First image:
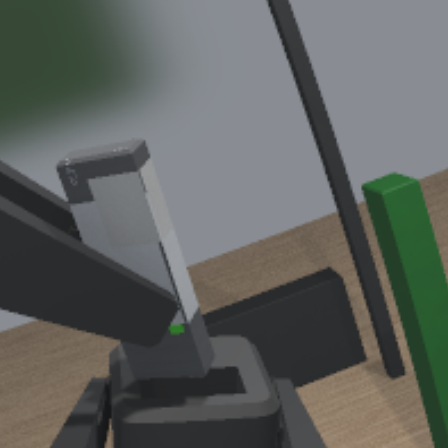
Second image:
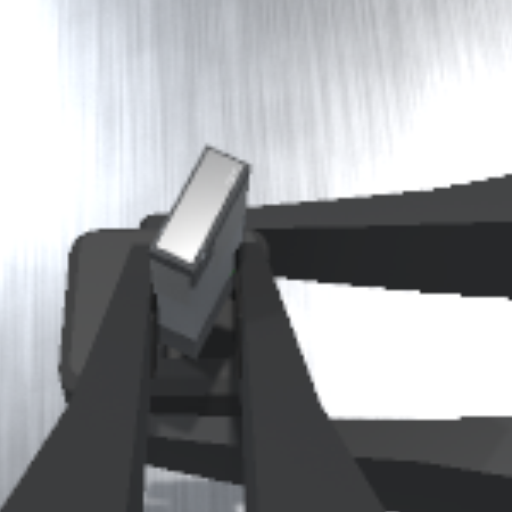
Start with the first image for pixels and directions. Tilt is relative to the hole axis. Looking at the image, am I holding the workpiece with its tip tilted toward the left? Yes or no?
No
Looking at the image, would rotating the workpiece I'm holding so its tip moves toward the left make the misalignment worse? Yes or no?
No
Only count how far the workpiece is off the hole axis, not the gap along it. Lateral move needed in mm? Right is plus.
4 mm
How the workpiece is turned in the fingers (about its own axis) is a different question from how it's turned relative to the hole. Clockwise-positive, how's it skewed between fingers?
+27°
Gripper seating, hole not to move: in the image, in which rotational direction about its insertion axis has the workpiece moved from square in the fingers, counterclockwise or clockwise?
Clockwise
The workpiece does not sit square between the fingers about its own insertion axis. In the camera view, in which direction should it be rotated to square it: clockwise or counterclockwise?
Counterclockwise
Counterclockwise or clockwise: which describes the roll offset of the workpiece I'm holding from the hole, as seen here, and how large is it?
Clockwise, 27°.
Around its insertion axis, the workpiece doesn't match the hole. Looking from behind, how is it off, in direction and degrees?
Clockwise by 27°
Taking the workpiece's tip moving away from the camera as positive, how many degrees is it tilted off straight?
4°
